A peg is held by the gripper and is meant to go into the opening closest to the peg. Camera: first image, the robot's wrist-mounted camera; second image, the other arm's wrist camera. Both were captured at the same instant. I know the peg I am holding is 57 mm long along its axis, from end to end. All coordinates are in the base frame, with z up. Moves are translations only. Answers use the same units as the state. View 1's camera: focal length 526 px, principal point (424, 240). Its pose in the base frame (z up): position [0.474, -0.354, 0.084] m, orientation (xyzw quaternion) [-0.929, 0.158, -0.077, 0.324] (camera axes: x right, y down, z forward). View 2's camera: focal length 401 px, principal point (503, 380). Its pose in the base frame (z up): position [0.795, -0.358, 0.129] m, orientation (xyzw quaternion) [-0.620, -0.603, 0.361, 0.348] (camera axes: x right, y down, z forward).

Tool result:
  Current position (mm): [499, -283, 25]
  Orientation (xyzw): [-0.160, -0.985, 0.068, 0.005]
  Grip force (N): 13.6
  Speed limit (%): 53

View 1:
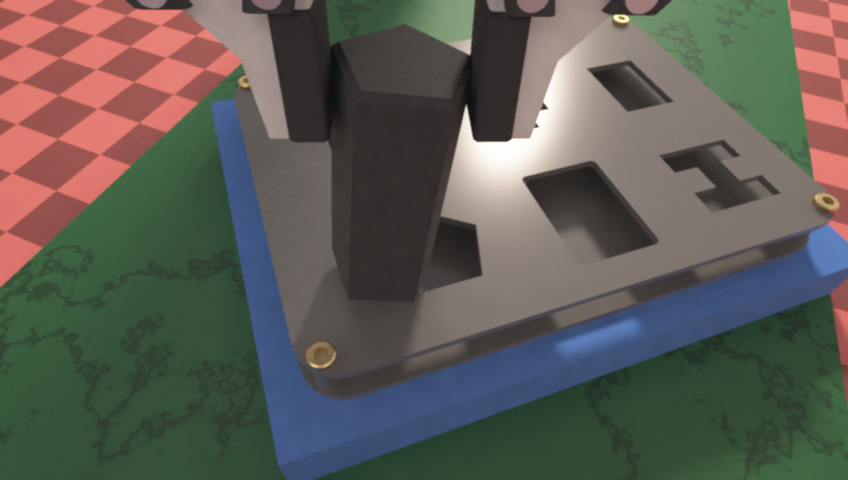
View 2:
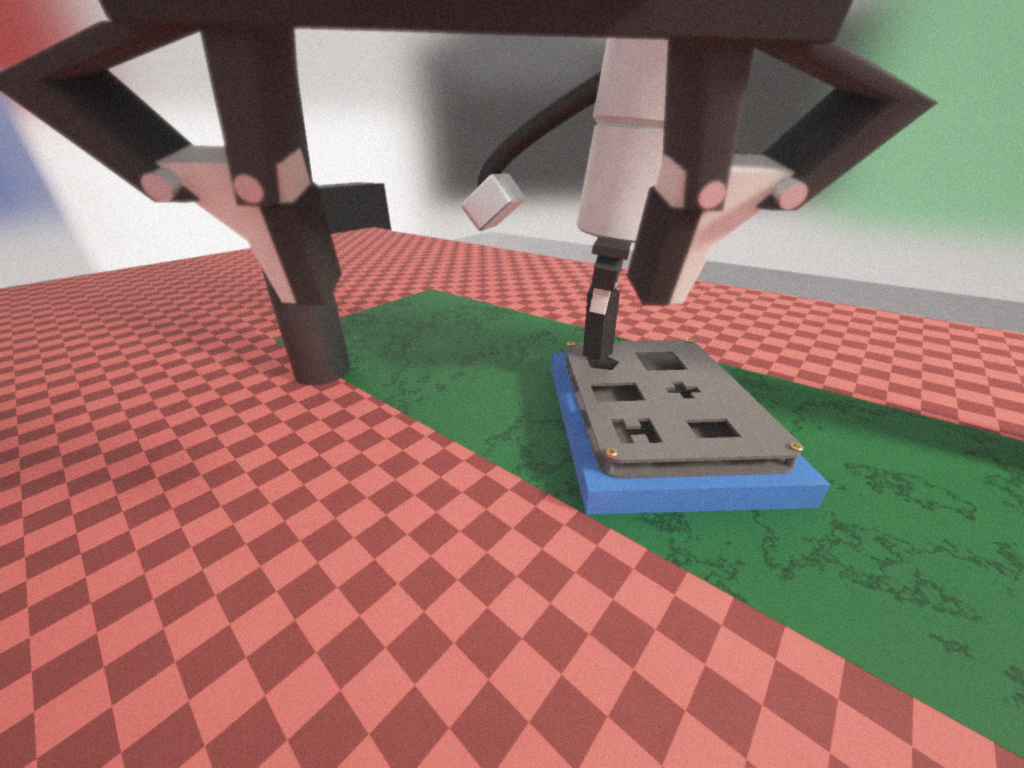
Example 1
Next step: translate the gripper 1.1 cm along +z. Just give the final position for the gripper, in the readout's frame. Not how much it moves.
[499, -283, 36]
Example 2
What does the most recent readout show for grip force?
13.6 N
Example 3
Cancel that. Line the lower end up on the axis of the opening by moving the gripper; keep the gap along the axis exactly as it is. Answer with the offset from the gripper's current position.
[15, 2, 0]
